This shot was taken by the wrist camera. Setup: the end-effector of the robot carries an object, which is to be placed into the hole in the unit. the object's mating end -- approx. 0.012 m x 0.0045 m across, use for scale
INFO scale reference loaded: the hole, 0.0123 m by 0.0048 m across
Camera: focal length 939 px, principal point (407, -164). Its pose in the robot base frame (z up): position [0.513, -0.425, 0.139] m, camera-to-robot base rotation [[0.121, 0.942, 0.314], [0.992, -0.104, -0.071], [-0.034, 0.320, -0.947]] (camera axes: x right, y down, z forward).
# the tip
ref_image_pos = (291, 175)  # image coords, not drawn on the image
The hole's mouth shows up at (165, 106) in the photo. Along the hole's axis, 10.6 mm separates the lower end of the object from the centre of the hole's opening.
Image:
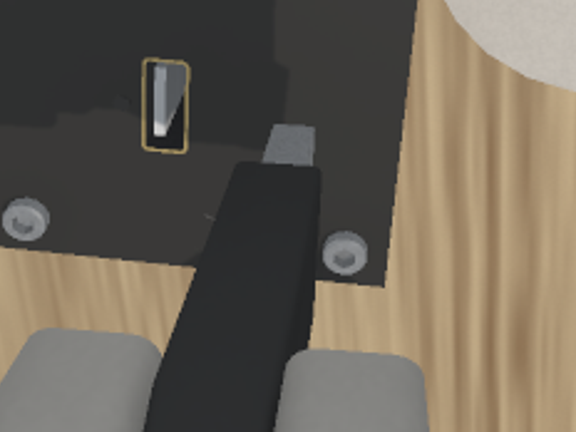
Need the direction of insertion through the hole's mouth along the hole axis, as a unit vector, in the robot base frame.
[0.00, 0.00, -1.00]

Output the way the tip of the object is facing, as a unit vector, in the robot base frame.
[0.16, -0.04, -0.99]

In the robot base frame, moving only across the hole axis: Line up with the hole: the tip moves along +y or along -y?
-y

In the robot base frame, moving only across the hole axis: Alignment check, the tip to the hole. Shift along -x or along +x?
-x

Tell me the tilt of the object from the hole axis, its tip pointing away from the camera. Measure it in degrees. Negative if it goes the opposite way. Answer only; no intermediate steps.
9

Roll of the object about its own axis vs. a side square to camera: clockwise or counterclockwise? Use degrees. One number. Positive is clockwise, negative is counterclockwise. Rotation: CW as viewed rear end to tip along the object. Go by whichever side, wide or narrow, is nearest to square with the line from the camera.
-11
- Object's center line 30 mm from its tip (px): (240, 374)
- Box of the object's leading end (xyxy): [269, 122, 315, 226]
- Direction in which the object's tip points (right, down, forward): [0.01, -0.16, 0.99]
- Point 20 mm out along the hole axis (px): (109, 224)
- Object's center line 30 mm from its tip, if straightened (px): (235, 425)
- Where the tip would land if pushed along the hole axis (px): (305, 117)
